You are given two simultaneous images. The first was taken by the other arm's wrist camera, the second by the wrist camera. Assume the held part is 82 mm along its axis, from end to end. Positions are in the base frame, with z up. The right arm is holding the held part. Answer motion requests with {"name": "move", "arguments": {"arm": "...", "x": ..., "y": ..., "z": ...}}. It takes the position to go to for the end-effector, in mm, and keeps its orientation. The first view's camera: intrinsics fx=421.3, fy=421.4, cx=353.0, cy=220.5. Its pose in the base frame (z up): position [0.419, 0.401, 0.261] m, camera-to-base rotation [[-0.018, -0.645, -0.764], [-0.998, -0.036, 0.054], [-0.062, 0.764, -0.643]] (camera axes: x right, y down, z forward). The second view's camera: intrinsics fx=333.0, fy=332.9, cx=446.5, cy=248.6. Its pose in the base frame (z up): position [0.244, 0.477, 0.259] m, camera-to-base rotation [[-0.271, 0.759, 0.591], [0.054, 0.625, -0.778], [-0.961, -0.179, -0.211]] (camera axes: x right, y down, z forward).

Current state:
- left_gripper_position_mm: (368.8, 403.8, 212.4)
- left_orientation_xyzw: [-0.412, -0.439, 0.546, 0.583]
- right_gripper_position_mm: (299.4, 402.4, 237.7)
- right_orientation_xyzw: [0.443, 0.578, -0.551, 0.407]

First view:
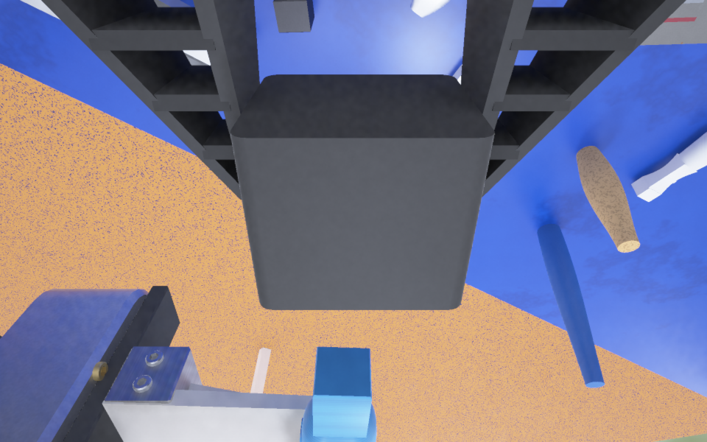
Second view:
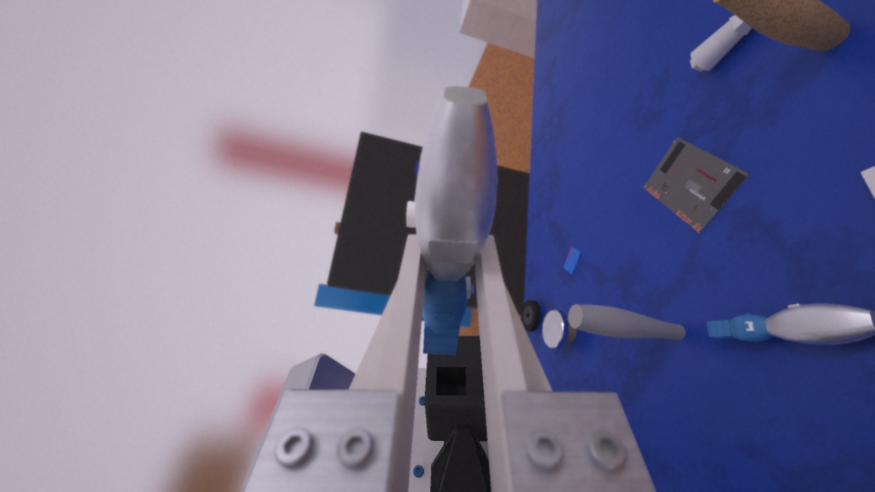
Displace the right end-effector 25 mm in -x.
{"name": "move", "arguments": {"arm": "right", "x": 274.4, "y": 402.4, "z": 237.7}}

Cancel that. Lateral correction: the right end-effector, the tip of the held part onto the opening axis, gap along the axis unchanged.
{"name": "move", "arguments": {"arm": "right", "x": 298.3, "y": 405.2, "z": 233.8}}
